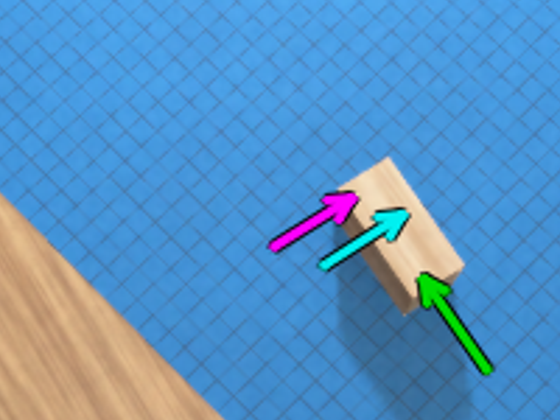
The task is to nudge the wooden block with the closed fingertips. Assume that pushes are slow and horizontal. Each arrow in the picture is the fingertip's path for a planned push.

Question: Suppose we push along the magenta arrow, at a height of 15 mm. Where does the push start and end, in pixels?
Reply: From (273, 246) to (351, 198)

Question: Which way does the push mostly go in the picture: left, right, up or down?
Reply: right

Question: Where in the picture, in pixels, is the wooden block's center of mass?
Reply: (396, 237)

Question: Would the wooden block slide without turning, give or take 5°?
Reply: No
